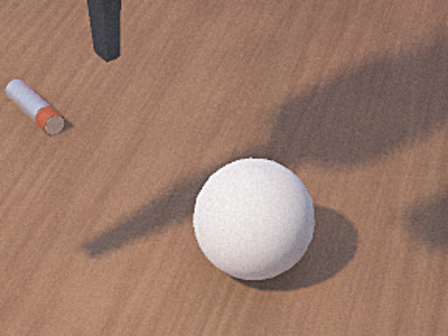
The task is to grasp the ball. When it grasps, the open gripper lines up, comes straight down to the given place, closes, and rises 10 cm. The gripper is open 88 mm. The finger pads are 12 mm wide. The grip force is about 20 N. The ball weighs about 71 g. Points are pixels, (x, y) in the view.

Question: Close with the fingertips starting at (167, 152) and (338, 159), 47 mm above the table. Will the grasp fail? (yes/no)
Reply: yes
